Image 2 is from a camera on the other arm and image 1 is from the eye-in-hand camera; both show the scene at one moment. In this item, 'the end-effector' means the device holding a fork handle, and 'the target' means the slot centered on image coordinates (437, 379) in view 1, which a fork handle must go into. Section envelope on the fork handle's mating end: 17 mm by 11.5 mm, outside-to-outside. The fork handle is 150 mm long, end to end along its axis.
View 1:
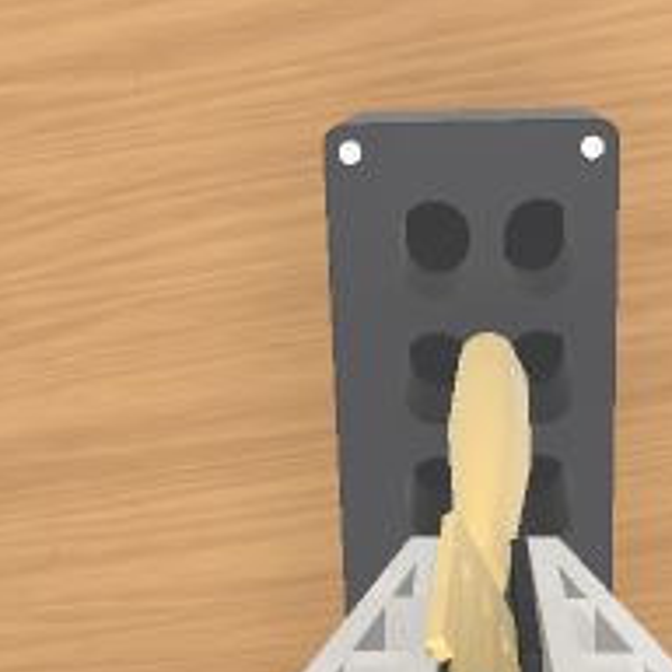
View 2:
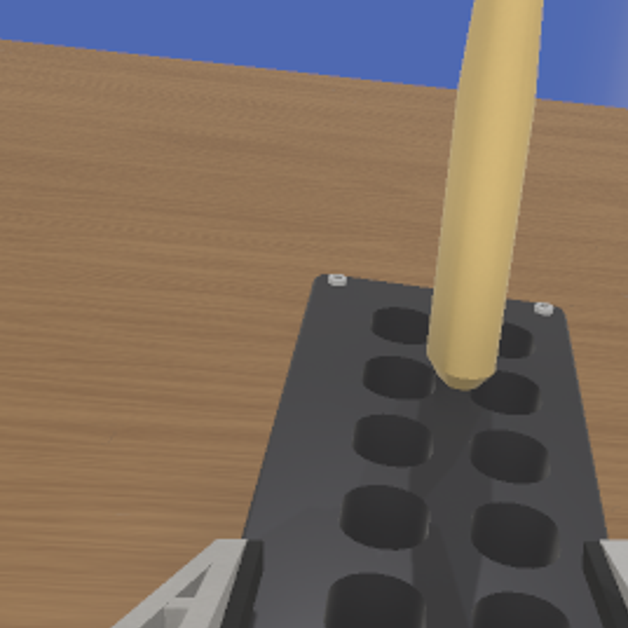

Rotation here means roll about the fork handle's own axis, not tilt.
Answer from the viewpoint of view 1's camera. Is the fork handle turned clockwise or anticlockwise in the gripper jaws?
Anticlockwise

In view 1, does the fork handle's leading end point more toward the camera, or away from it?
Away

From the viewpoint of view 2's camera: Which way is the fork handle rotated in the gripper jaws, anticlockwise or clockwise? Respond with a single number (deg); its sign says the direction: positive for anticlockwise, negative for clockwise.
26
